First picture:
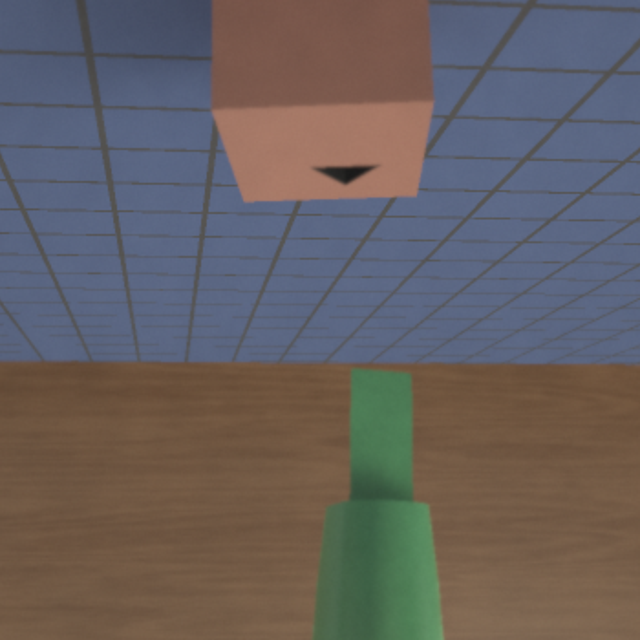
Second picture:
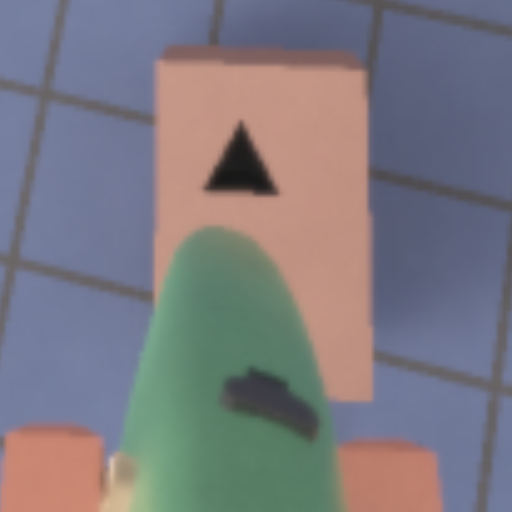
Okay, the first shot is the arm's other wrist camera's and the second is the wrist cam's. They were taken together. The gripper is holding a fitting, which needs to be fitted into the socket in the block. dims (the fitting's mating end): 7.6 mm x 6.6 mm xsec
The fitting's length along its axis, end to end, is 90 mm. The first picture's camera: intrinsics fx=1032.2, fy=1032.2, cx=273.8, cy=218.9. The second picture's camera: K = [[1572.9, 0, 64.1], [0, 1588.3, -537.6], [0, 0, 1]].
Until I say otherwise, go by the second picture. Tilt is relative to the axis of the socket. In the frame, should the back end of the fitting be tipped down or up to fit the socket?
up
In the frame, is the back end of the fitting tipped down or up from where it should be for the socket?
down
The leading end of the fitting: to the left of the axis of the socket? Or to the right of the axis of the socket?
Left
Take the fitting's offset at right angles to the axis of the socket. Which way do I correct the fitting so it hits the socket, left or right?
right
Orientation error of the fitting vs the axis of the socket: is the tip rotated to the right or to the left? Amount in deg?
2 degrees left
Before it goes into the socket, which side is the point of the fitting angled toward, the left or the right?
It's angled toward the left.
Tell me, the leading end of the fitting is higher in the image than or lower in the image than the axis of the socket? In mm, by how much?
5.3 mm lower
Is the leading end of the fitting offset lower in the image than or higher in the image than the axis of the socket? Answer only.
Lower
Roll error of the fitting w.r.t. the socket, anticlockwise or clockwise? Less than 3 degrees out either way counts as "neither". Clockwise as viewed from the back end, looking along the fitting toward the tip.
Clockwise
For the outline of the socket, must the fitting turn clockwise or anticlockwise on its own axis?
Anticlockwise
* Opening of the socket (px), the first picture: (345, 172)
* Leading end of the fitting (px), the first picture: (376, 374)
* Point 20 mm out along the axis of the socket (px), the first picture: (349, 319)
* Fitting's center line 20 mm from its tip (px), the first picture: (375, 545)
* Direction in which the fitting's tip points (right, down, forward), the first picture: [0.04, -0.94, 0.35]
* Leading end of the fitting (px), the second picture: (209, 266)
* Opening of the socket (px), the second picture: (241, 168)
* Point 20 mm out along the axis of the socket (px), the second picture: (239, 197)
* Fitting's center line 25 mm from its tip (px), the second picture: (213, 353)
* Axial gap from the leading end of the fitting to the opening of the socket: 27.9 mm
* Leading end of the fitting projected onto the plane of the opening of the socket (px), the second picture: (216, 216)
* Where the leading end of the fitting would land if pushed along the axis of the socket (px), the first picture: (367, 158)
